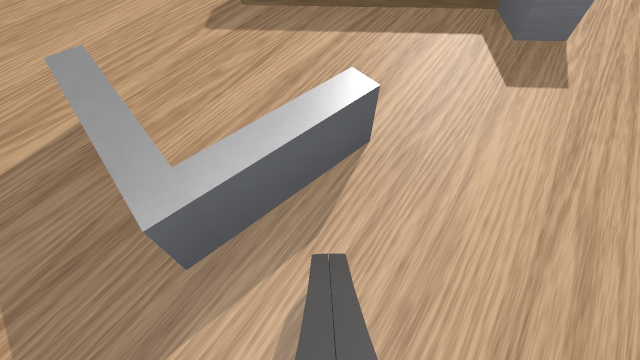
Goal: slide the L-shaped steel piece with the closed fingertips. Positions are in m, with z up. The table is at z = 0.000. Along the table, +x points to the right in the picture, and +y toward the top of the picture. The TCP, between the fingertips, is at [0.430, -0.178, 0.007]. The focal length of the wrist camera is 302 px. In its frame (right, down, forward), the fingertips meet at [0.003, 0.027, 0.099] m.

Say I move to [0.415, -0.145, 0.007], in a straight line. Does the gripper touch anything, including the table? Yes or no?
Yes

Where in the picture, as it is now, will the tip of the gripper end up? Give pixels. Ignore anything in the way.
[287, 180]

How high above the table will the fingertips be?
0.007 m
